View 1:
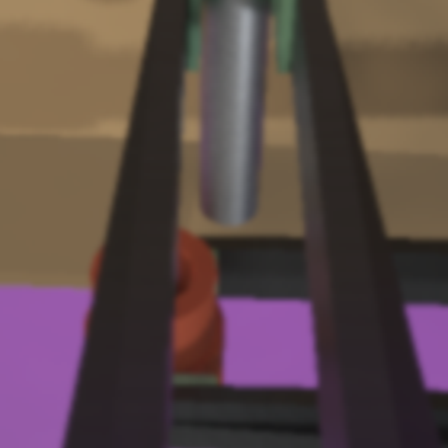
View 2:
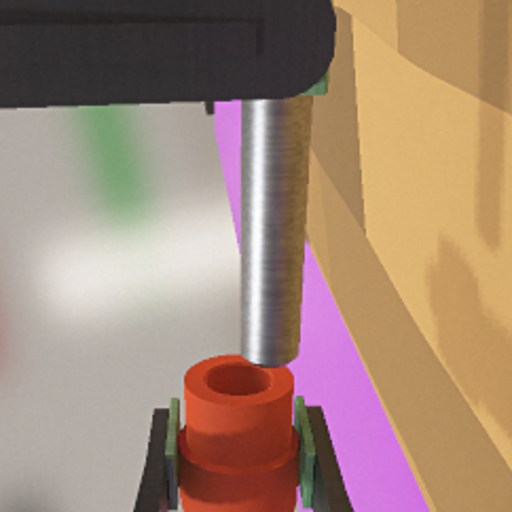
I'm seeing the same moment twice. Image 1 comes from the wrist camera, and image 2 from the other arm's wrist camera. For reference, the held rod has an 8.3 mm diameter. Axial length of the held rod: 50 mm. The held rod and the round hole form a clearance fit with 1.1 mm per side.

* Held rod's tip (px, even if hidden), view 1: (228, 208)
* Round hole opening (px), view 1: (153, 270)
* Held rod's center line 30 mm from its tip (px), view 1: (235, 33)
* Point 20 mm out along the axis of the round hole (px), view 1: (151, 165)
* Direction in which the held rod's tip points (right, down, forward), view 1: [-0.01, 0.83, 0.56]
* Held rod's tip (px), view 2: (269, 358)
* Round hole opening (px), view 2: (238, 378)
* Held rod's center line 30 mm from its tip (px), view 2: (275, 130)
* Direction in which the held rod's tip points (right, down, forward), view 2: [0.02, 0.85, 0.52]
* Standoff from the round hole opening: 8.4 mm
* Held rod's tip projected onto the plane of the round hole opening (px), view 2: (267, 410)
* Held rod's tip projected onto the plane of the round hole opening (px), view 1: (226, 251)
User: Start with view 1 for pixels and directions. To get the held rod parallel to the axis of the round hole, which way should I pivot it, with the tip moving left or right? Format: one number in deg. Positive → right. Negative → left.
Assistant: 0
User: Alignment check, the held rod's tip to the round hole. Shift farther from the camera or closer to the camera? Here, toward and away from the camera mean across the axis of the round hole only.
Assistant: Closer
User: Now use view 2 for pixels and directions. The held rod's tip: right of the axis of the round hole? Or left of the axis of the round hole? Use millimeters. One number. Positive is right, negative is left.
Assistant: +4.5
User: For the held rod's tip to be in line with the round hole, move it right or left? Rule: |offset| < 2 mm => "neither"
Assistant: Left
